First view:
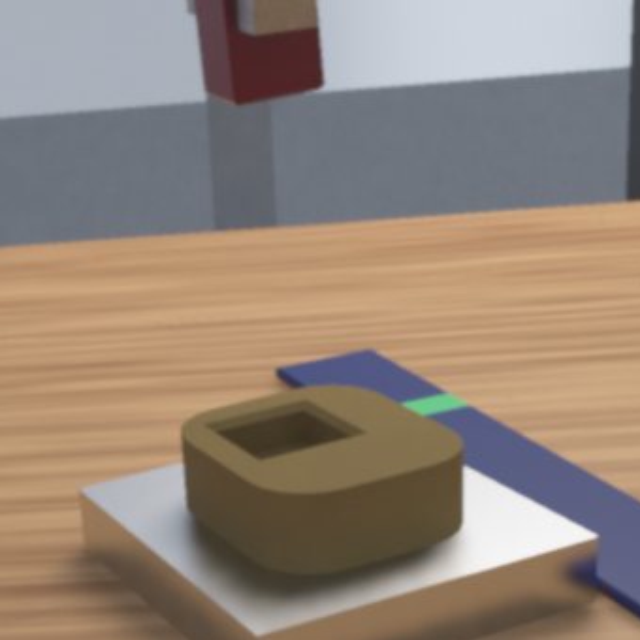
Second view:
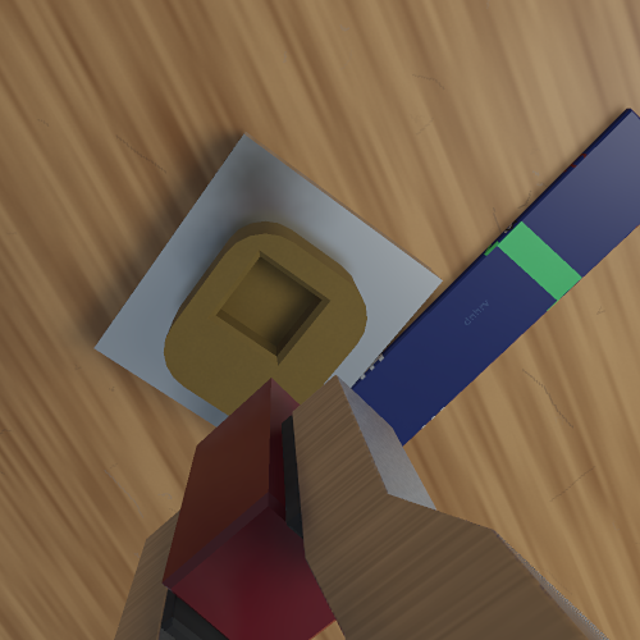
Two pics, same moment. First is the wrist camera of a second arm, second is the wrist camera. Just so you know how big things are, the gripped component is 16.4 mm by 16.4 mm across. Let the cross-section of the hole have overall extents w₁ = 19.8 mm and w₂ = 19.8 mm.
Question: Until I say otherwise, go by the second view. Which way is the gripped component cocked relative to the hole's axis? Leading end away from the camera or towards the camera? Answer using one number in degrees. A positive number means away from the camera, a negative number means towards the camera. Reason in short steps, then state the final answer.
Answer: If it were straight, the gripped component would be seen about 33° from end-on
It's seen about 30° from end-on
Its rear end leans 33 - 30 = 3° towards the camera, so its leading end points away from the camera
=> 3

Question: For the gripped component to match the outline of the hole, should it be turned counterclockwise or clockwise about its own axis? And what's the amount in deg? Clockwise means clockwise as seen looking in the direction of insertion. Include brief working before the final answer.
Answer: Across its leading end, its midline runs from (237, 413) to (303, 474)
Matched to the hole, that would run from (232, 418) to (308, 469)
So it's rolled about 9° clockwise
=> 9 degrees counterclockwise
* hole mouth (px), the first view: (283, 428)
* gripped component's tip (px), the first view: (263, 92)
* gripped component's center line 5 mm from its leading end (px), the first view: (260, 63)
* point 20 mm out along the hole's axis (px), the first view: (278, 327)
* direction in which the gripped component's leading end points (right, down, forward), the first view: [0.15, 0.91, 0.38]
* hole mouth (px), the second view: (268, 309)
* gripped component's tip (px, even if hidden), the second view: (270, 444)
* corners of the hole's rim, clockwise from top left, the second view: (260, 257), (322, 301), (276, 358), (215, 317)
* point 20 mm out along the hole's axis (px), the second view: (269, 340)
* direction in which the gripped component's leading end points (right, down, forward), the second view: [0.04, -0.24, 0.97]
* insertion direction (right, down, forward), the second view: [0.02, -0.28, 0.96]
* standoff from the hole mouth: 62.8 mm
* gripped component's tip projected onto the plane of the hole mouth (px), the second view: (268, 307)
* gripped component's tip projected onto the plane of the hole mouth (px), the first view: (281, 428)
